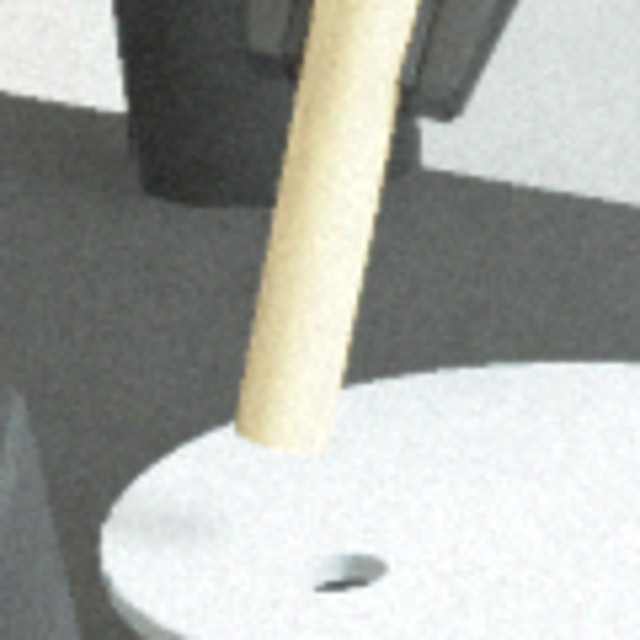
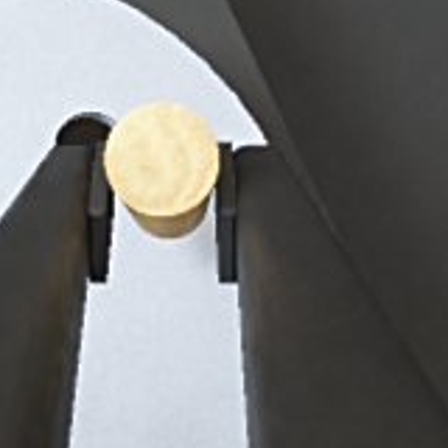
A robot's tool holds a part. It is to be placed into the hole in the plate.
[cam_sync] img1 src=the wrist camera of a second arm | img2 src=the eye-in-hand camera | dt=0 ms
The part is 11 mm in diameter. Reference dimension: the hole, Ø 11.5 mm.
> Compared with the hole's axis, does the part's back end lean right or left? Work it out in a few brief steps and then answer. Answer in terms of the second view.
Lower end at (168, 199)
50 mm back along its center line: (163, 167)
If it were straight, that would be at (291, 95)
The difference has a component of 122.6 px left
At about 9.2 px/mm, that's 122.6 / 9.2 = 13.3 mm
Its back end leans asin(13.3 / 50) = 15° that way, so its lower end points right
Answer: Left
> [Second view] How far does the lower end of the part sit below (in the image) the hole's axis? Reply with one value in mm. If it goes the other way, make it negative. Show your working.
Lower end at (168, 199), hole at (92, 149)
Gap along the axis ≈ 12.5 mm
Pushed straight in, it lands at (146, 218)
Its miss has a component of 65.0 px toward the bottom of the picture
Scale that way ≈ 6.79 px/mm
Offset = 65.0 / 6.79 = 9.6 mm
Answer: 9.6
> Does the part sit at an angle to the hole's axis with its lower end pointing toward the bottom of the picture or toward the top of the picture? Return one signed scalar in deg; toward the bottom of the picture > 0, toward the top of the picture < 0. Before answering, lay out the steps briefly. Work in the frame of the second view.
Lower end at (168, 199)
50 mm back along its center line: (163, 167)
If it were straight, that would be at (291, 95)
The difference has a component of 74.8 px toward the bottom of the picture
At about 9.29 px/mm, that's 74.8 / 9.29 = 8.1 mm
Its back end leans asin(8.1 / 50) = 9° that way, so its lower end points toward the top of the picture
Answer: -9
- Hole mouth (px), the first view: (340, 572)
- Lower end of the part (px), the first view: (280, 439)
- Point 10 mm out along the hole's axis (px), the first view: (331, 490)
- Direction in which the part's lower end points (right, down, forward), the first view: [-0.23, 0.88, 0.41]
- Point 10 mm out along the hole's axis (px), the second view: (108, 131)
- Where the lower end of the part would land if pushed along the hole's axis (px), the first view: (292, 539)
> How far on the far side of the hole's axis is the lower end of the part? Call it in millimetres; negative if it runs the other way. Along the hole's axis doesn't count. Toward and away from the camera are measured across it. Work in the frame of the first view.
11.4
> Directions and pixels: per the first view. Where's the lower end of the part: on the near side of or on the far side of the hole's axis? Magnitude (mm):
11.4 mm to the far side
